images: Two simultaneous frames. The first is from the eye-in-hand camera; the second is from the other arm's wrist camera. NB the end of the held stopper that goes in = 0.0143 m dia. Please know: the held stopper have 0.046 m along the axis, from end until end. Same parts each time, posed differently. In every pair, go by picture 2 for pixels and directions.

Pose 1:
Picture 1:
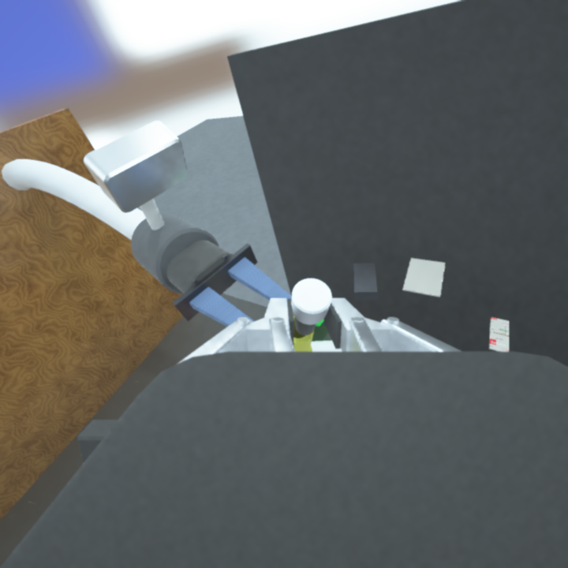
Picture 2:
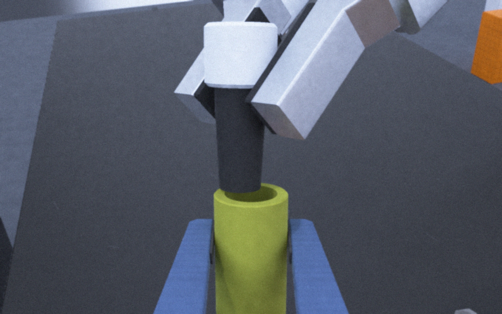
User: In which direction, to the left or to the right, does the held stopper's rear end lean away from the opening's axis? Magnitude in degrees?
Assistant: 1 deg right
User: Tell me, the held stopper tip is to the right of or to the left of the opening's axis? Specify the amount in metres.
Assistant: 0.0031 m left
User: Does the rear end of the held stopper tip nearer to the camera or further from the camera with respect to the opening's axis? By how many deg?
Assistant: 2 deg further
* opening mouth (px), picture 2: x=251, y=193
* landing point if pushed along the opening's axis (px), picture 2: x=240, y=189
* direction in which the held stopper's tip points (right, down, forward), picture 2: [-0.01, 0.98, 0.21]

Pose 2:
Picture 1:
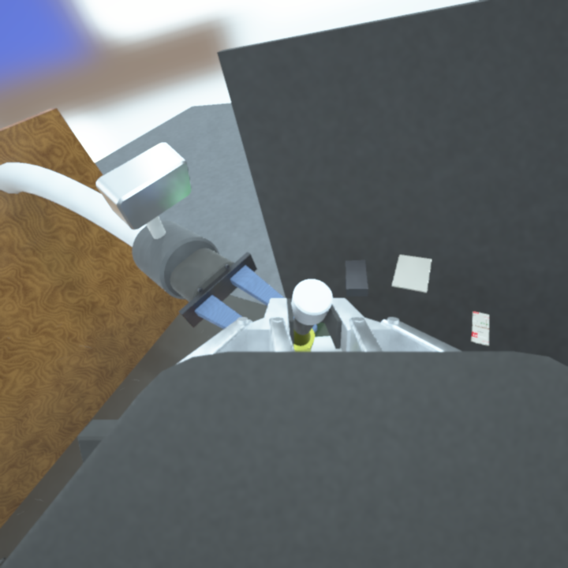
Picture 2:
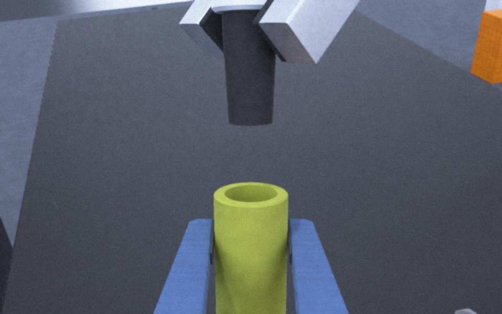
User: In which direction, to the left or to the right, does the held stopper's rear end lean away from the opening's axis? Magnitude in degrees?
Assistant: 1 deg left
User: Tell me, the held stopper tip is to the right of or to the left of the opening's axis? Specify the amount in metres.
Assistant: 0.0001 m left
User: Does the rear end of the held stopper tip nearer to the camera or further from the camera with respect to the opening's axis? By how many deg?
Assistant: 3 deg further
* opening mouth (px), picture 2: x=251, y=193
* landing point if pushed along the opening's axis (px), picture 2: x=250, y=193
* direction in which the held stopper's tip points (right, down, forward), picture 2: [0.01, 0.98, 0.20]
